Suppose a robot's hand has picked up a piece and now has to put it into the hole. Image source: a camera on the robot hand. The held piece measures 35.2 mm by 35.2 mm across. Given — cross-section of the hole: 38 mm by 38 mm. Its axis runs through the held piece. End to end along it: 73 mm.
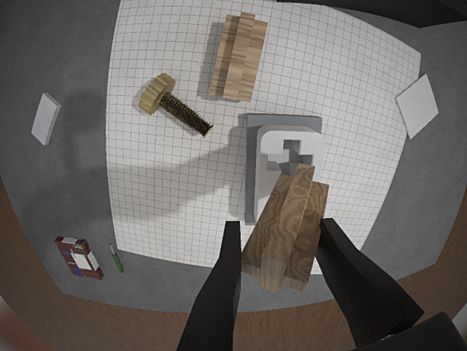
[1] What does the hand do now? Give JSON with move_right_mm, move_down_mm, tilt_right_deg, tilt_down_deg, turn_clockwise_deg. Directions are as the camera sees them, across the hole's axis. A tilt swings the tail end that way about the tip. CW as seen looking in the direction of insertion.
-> {"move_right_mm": -2.5, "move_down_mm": -5.8, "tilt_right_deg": 25, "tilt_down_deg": -16, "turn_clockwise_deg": 0}
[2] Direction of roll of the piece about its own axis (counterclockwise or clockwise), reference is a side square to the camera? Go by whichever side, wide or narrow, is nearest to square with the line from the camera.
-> Counterclockwise
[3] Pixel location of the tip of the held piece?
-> [303, 185]
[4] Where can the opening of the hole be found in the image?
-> [290, 162]
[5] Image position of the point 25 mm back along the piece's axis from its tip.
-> [295, 210]
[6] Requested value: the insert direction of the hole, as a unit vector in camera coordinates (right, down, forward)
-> [0.00, -0.37, 0.93]
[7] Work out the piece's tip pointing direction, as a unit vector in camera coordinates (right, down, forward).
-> [0.43, -0.58, 0.69]
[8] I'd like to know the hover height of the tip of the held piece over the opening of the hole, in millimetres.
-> 31
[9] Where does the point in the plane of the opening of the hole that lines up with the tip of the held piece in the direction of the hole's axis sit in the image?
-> [292, 169]
